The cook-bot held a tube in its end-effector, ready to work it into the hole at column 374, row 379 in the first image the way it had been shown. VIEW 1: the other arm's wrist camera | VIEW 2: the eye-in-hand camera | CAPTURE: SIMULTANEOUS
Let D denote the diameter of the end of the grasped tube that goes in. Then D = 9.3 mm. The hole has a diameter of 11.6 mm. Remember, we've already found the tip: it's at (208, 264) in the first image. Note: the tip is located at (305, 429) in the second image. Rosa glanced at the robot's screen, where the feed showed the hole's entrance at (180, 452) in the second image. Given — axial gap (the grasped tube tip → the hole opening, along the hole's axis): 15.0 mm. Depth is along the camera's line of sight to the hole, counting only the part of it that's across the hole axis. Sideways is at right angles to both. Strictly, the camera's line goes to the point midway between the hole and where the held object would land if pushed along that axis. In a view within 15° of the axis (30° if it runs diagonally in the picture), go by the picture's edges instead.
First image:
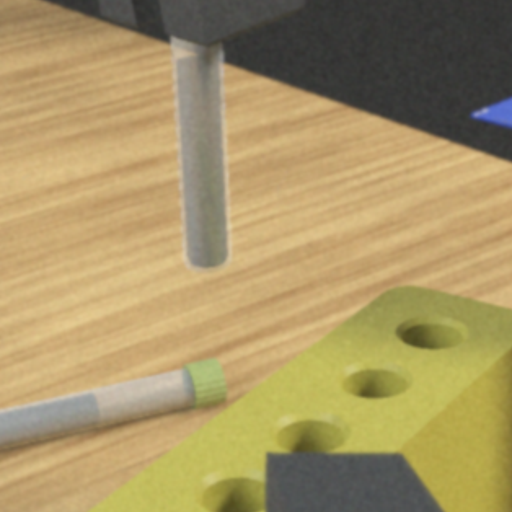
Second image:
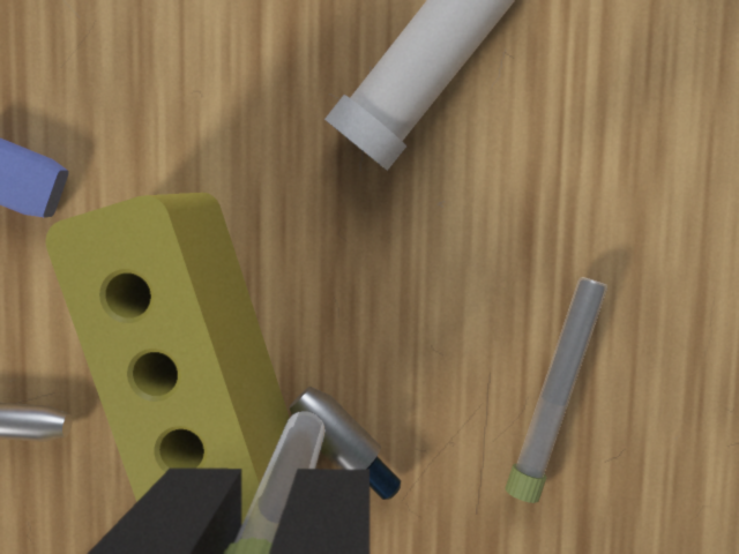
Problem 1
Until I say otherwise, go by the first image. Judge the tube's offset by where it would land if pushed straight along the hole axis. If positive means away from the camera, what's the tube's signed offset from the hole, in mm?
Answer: +20.1 mm

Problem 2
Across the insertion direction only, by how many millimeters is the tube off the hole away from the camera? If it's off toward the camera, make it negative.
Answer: +20.1 mm

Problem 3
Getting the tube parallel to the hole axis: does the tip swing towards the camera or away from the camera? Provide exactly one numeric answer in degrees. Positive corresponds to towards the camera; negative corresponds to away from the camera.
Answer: 0

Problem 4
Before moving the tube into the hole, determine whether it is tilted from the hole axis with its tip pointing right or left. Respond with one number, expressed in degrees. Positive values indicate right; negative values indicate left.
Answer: -1
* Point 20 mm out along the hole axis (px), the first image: (370, 278)
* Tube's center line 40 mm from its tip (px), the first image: (197, 65)
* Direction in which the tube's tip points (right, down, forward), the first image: [0.06, 0.95, 0.30]
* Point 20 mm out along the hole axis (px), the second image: (157, 481)
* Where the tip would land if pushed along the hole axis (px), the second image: (312, 410)
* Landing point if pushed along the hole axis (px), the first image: (213, 334)
